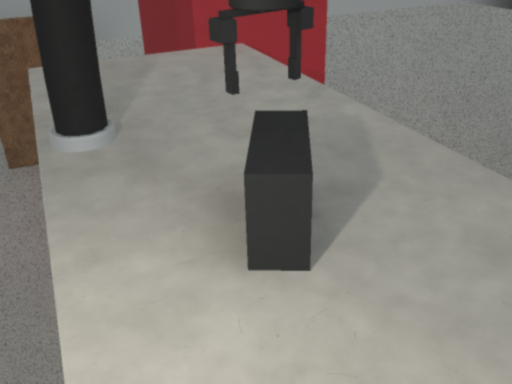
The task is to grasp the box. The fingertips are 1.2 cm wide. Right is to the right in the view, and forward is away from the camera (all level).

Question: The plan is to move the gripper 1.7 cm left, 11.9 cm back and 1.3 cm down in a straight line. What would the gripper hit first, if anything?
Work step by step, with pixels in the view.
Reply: Path of the gripper's tip: (264, 85) to (246, 143)
Height above the table: 12.4 cm to 11.1 cm
Nothing is in the way.
Answer: Nothing
